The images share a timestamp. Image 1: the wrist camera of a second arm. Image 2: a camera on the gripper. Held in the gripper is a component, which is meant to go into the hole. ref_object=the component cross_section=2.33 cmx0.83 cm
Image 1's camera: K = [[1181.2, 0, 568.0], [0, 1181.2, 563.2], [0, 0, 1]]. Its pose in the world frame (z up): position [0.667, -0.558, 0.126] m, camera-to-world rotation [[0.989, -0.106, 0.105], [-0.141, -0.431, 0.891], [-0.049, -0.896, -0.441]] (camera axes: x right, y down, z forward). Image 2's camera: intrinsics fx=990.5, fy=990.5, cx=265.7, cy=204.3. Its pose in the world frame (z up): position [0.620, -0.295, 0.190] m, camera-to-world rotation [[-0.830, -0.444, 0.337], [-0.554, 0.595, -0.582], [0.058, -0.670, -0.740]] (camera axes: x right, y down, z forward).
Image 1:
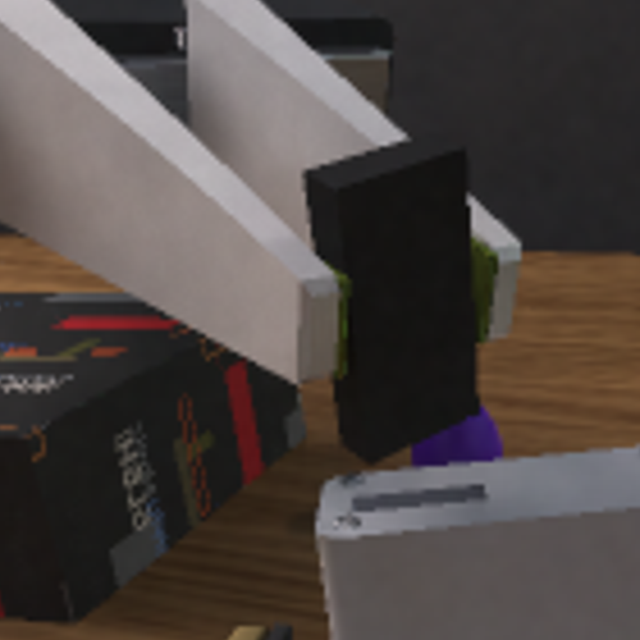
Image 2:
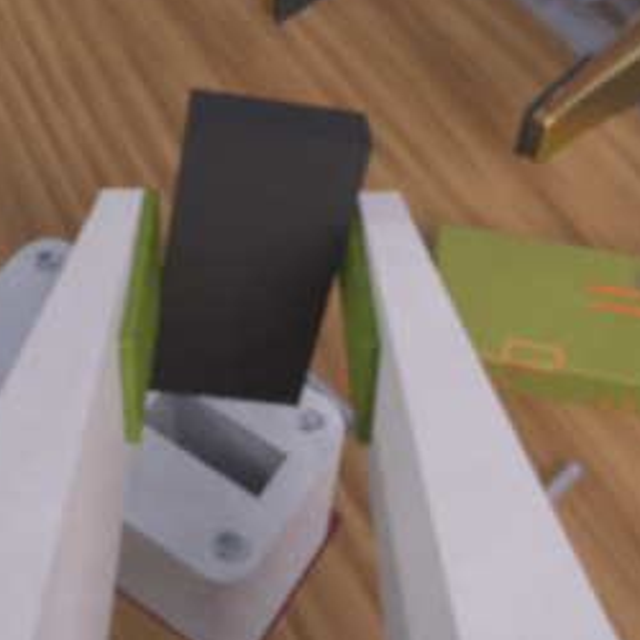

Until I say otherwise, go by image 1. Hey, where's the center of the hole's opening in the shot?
x=418, y=498

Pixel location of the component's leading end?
x=411, y=428

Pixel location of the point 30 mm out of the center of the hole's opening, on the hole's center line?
x=399, y=330

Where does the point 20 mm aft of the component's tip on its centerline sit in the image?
x=401, y=324

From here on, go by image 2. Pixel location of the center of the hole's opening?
x=212, y=437

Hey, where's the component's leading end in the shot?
x=223, y=379

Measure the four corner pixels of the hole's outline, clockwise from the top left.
x=170, y=380, x=289, y=455, x=258, y=499, x=137, y=420

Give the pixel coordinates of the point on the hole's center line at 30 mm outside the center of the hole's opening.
x=207, y=342

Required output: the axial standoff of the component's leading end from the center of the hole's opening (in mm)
13.8

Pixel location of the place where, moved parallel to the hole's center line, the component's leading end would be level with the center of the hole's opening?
x=224, y=420

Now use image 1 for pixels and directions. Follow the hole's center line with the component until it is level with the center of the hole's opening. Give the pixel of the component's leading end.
x=420, y=504

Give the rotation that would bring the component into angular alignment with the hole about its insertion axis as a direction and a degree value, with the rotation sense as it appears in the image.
clockwise 34 deg

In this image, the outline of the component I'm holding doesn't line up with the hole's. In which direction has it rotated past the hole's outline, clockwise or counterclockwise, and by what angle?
Counterclockwise, 34°.

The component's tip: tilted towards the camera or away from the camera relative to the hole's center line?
away

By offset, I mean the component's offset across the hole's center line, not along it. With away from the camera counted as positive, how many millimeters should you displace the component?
3.6 mm

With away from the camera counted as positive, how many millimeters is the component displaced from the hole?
-3.6 mm

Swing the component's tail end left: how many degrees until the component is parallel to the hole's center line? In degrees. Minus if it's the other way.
+1
